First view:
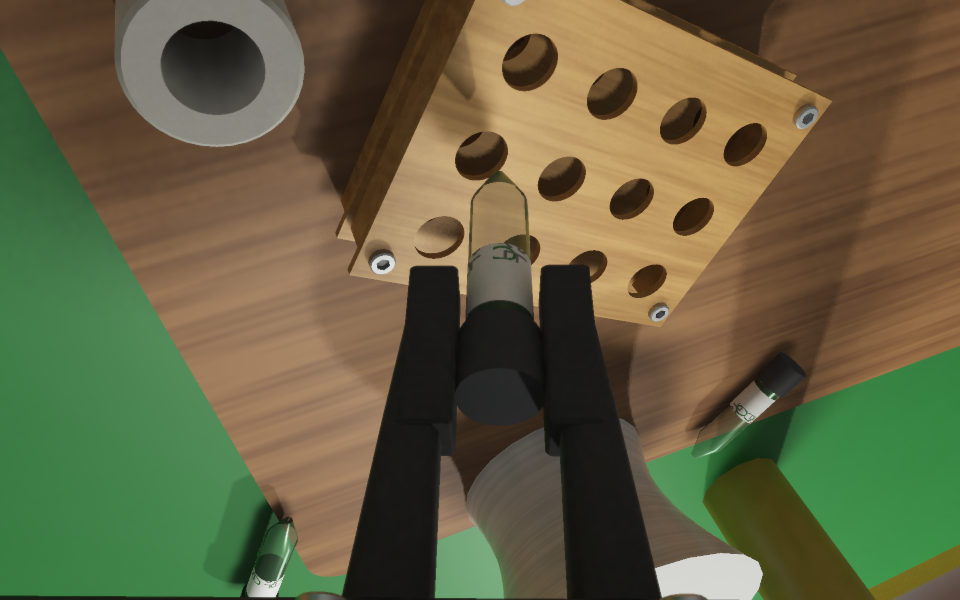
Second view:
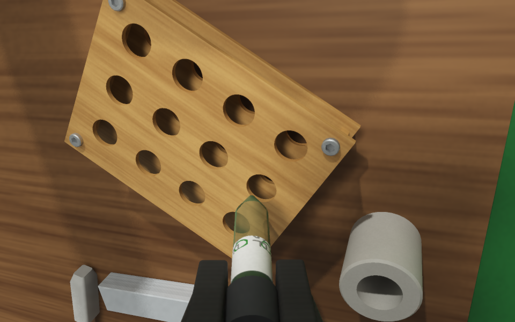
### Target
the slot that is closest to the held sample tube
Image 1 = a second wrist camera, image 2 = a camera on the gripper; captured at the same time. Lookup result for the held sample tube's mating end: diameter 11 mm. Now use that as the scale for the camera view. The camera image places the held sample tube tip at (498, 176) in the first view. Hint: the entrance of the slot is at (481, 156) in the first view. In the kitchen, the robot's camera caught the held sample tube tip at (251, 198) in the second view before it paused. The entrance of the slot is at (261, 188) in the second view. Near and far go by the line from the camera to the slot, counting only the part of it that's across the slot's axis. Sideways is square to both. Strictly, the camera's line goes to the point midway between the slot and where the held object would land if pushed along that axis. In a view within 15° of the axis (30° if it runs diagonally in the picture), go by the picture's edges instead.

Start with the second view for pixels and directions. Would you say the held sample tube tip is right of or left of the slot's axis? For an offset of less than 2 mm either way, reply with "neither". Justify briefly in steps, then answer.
Leading end at (251, 198), slot at (261, 188)
Gap along the axis ≈ 7.8 mm
Pushed straight in, it lands at (258, 187)
Its miss has a component of 2.4 px left
Scale that way ≈ 2.73 px/mm
Offset = 2.4 / 2.73 = 0.9 mm
So: neither
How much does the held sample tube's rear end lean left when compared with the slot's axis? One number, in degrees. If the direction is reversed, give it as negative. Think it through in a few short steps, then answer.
Leading end at (251, 198)
50 mm back along its center line: (251, 312)
If it were straight, that would be at (182, 302)
The difference has a component of 63.0 px right
At about 4.13 px/mm, that's 63.0 / 4.13 = 15.3 mm
Its rear end leans asin(15.3 / 50) = 18° that way, so its leading end points left
So: -18
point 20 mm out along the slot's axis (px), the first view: (516, 211)
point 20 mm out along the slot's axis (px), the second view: (241, 218)
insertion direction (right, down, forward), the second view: [0.33, -0.43, 0.84]
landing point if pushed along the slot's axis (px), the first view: (485, 156)
